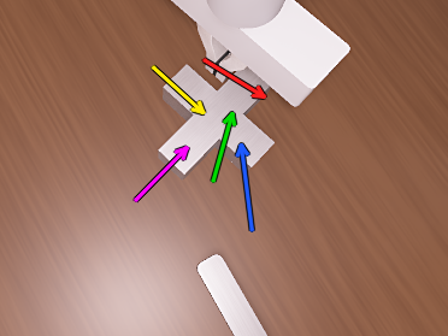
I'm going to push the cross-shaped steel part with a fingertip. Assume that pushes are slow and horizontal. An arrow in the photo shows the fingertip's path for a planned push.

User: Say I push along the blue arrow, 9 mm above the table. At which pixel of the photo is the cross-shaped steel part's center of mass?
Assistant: [216, 119]

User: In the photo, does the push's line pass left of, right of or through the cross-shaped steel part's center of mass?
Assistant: Right of it

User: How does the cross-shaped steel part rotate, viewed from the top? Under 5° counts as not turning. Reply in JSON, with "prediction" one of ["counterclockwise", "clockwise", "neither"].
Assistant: {"prediction": "counterclockwise"}
